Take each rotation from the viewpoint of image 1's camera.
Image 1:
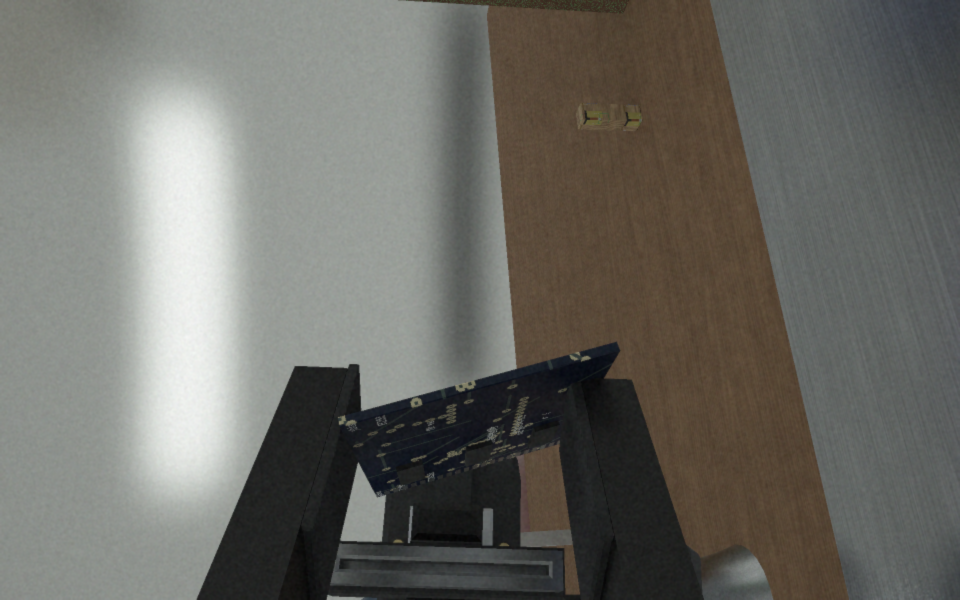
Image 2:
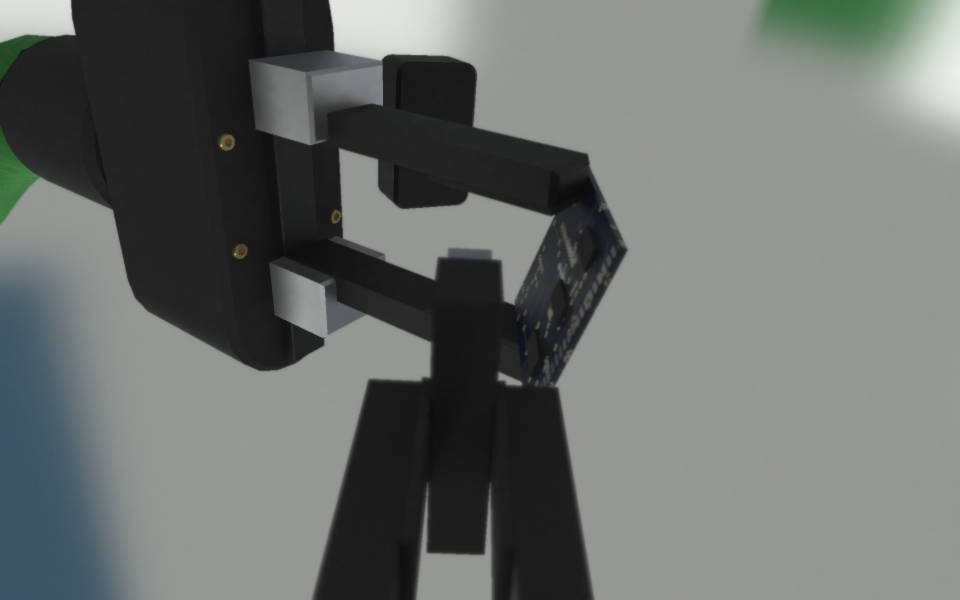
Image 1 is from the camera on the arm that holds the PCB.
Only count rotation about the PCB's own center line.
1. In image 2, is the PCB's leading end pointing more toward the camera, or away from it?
Toward
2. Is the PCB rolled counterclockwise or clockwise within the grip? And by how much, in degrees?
18° counterclockwise
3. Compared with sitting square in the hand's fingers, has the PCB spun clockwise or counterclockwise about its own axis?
Counterclockwise
